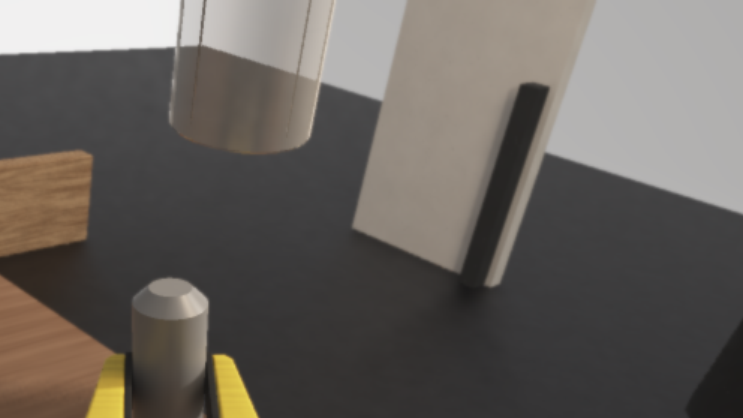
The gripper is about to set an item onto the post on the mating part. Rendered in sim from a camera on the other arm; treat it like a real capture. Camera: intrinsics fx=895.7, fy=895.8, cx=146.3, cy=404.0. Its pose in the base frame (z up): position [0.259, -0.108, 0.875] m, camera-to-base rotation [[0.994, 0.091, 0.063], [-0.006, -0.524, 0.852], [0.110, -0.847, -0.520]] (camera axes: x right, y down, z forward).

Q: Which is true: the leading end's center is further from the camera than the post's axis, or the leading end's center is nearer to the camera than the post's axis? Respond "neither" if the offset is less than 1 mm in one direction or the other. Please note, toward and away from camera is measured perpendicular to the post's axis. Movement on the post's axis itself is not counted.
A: Nearer
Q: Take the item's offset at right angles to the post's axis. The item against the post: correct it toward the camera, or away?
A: away
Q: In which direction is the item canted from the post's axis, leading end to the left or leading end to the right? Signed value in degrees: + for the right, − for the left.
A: -5
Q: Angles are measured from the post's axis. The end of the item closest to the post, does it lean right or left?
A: It leans left.
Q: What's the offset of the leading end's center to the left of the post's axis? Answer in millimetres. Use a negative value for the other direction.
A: -6.3
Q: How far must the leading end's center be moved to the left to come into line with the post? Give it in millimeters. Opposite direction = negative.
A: 6.3
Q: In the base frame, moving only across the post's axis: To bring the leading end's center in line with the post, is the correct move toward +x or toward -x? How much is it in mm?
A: 5.6 mm -x
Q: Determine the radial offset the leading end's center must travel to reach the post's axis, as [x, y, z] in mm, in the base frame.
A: [-5.6, 10.5, -0.4]
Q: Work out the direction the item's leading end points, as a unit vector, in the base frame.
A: [0.03, 0.08, -1.00]
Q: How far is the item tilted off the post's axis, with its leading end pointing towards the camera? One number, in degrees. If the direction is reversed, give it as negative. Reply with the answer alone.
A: -4
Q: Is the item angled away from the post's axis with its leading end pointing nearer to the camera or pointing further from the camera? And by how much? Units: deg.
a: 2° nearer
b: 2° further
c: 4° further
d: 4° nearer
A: c
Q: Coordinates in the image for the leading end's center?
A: (238, 128)
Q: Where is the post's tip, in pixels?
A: (170, 287)
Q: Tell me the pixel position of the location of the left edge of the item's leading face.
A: (168, 121)
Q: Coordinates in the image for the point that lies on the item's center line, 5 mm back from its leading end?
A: (246, 73)
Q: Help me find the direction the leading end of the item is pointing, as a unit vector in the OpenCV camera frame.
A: [-0.08, 0.80, 0.59]
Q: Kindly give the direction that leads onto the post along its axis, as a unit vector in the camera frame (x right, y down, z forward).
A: [-0.01, 0.84, 0.54]
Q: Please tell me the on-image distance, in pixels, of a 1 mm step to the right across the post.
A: 8.7
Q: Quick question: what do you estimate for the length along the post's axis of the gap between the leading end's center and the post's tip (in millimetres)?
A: 20.9
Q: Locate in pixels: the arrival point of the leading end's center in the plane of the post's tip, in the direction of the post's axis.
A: (226, 330)
